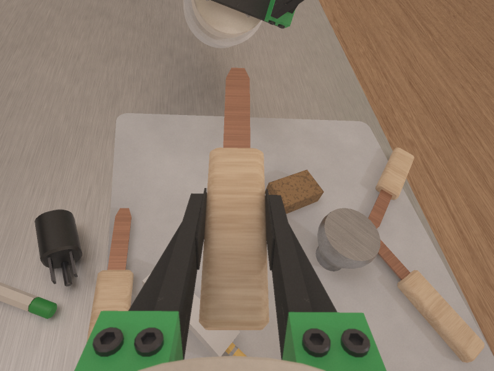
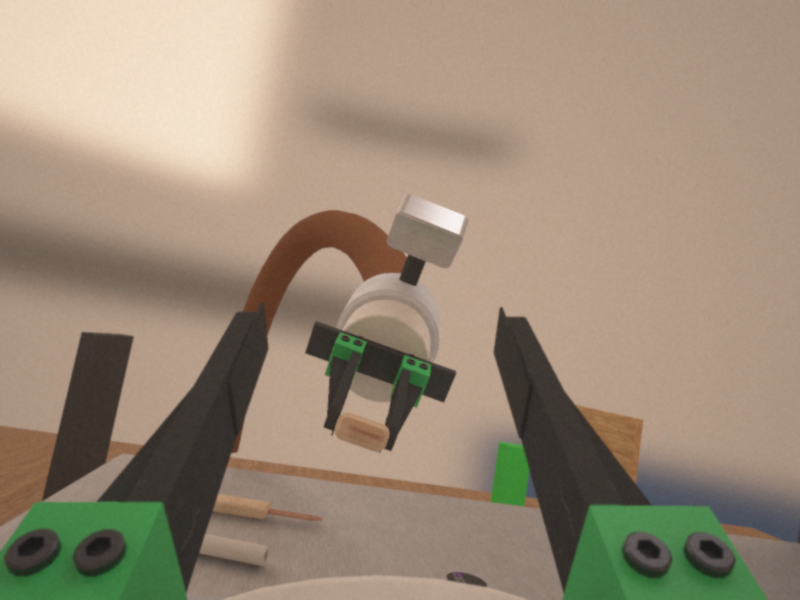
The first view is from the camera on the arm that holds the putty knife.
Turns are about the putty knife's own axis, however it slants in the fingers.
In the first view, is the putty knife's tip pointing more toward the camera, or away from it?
away
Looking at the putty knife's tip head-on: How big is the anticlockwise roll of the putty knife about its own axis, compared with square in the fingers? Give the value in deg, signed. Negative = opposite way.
0.0
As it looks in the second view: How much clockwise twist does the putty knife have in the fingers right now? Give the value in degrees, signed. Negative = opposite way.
0.0
